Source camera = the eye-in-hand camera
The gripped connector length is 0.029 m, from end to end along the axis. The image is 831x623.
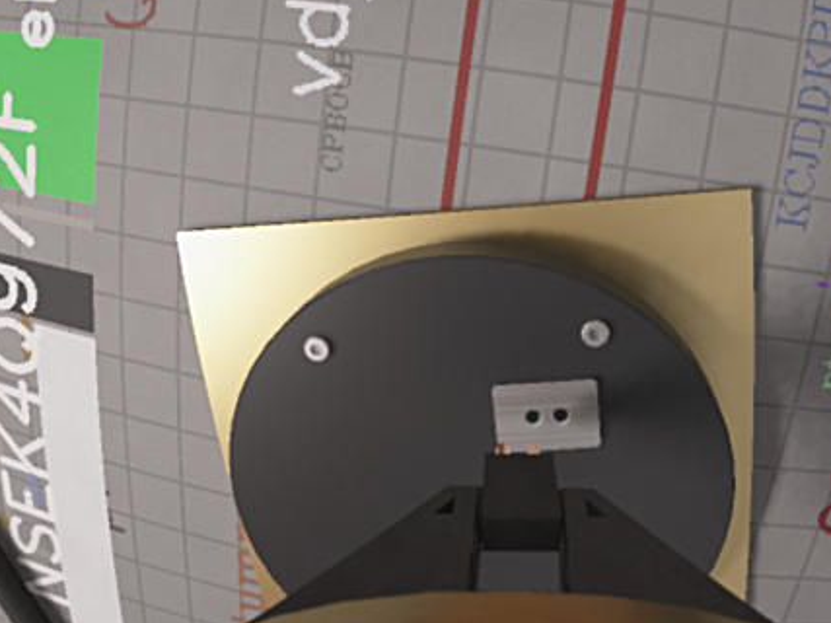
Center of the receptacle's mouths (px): x=546, y=417
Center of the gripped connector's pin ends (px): x=518, y=447
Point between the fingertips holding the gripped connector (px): x=520, y=501
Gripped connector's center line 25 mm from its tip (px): x=520, y=522
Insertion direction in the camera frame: [0.06, -0.18, 0.98]
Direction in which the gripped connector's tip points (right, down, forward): [-0.01, -0.15, 0.99]
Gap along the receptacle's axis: 8.9 mm
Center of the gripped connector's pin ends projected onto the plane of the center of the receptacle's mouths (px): x=520, y=425
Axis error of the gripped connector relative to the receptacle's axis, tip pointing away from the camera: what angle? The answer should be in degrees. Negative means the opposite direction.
2
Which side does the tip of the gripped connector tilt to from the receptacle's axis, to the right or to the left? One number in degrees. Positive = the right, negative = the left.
-4
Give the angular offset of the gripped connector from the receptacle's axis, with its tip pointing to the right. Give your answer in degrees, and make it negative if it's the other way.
-4
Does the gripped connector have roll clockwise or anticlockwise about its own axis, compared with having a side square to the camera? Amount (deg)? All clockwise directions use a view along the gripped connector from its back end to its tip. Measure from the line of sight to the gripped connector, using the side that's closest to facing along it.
Clockwise, 3°
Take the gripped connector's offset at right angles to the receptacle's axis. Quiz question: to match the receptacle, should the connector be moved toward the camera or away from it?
Toward it
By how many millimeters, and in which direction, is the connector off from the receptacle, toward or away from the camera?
2.1 mm away from the camera
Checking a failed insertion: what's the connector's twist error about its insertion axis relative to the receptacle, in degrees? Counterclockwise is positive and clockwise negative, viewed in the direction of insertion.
-6°
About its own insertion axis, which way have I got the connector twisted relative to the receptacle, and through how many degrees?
Clockwise, through 6 degrees.
